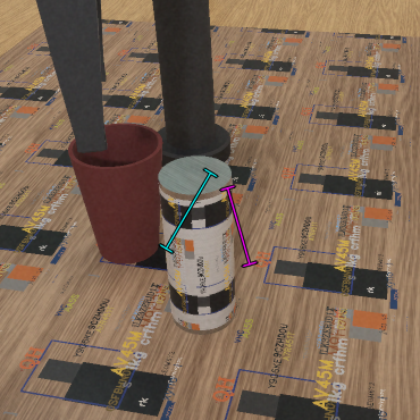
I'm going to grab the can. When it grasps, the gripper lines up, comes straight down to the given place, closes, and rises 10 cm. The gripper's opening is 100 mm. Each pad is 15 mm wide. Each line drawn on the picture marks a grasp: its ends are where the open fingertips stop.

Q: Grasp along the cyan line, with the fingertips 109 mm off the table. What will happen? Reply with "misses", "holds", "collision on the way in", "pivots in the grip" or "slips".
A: holds
